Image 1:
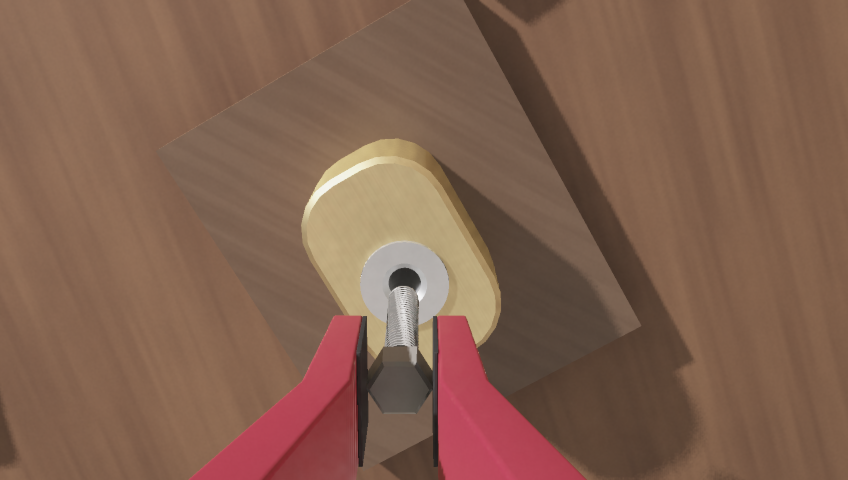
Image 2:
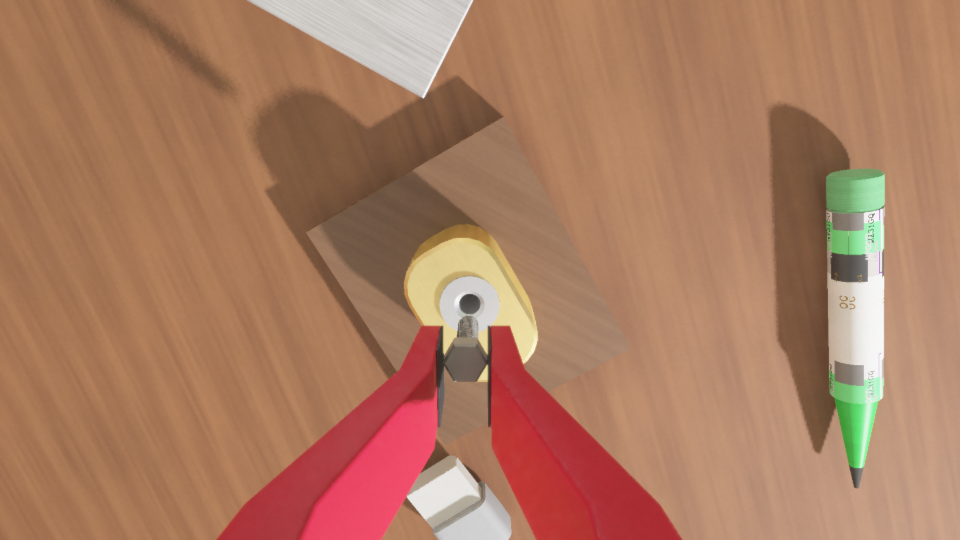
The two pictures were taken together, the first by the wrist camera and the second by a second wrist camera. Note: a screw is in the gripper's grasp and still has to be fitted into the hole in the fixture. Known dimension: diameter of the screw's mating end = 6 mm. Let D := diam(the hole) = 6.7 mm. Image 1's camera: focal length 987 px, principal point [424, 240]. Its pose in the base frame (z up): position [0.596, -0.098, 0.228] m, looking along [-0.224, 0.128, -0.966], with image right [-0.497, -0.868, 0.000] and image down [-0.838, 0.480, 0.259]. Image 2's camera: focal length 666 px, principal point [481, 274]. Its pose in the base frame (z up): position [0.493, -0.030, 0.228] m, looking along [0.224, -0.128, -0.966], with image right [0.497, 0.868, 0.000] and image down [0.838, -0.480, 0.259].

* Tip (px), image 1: [403, 299]
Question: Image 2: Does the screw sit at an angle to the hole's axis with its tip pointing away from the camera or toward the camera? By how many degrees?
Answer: Away, 5°
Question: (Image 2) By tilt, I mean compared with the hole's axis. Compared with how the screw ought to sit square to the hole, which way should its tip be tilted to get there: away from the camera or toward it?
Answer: Toward it
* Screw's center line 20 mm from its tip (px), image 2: [466, 344]
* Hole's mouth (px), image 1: [404, 285]
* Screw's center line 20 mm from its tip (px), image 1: [401, 345]
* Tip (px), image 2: [468, 325]
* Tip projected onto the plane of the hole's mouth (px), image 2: [469, 310]
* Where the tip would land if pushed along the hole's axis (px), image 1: [405, 278]
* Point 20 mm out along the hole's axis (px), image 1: [402, 317]
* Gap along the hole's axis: 14 mm
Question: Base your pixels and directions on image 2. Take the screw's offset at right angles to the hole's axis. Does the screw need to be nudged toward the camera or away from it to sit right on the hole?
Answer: Toward it
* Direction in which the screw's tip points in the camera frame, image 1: [0.00, -0.34, 0.94]
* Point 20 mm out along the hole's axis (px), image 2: [468, 327]
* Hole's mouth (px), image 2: [469, 305]
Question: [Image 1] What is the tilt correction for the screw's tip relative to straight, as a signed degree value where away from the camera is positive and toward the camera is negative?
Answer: +5°
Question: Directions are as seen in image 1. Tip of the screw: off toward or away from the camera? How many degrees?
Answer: Toward, 5°
